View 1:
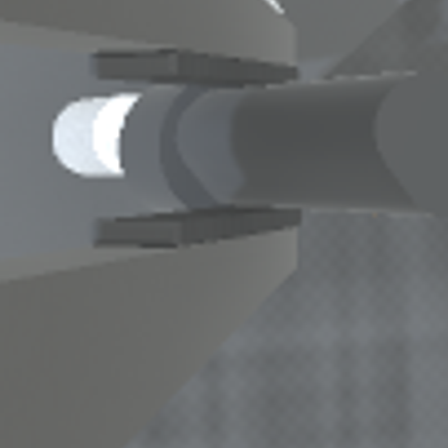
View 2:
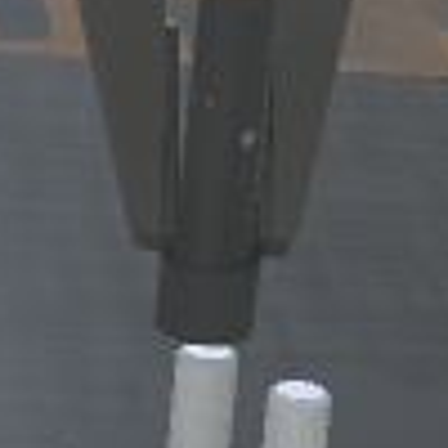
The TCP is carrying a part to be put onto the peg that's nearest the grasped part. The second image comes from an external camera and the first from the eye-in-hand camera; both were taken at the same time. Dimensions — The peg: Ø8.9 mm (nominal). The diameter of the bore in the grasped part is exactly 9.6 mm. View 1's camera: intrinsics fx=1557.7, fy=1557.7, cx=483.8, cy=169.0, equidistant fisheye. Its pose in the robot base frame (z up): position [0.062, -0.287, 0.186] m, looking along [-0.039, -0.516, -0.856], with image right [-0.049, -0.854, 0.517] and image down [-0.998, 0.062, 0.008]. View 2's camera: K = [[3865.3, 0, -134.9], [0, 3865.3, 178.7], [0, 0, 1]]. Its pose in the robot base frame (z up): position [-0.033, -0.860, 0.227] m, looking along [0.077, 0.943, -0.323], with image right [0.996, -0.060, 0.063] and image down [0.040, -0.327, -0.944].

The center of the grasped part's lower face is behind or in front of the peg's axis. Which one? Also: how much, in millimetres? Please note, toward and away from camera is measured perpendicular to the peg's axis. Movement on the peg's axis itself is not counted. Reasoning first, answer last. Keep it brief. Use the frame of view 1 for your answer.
View 1: leading end at [181, 148], peg at [135, 135]
View 2: leading end at [203, 326], peg at [208, 350]
Let g be the gap along the axis, d the offset away from view 1's camera, and s the offset downward in view 1
s ≈ 1.6 mm
In view 1 it looks 4.9 mm out along the axis: 0.31 g + 0.95 d - 0.01 s = 4.9
In view 2 it looks 3.4 mm out along the axis: 0.93 g - 0.35 d - 0.05 s = 3.4
Solving: g = 5.1 mm, d = 3.5 mm
=> 3.5 mm behind
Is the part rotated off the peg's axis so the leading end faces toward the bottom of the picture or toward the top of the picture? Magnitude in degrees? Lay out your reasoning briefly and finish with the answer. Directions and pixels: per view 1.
Leading end at [181, 148]
50 mm back along its center line: [436, 144]
If it were straight, that would be at [404, 145]
The difference has a component of 0.5 px toward the top of the picture
At about 12.9 px/mm, that's 0.5 / 12.9 = 0.0 mm
Its rear end leans asin(0.0 / 50) = 0° that way
=> 0 degrees
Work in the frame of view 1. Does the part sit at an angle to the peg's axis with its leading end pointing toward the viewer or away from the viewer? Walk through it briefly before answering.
Leading end at [181, 148]
50 mm back along its center line: [436, 144]
If it were straight, that would be at [404, 145]
The difference has a component of 32.0 px away from the viewer
At about 11.3 px/mm, that's 32.0 / 11.3 = 2.8 mm
Its rear end leans asin(2.8 / 50) = 3° that way, so its leading end points toward the viewer
=> toward
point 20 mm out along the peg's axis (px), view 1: [200, 132]
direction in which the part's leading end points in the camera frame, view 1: [-0.56, -0.01, 0.83]
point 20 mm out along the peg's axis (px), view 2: [220, 220]
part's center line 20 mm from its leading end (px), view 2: [217, 198]
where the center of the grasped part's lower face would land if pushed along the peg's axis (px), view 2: [200, 358]
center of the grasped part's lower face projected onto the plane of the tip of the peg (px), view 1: [166, 148]
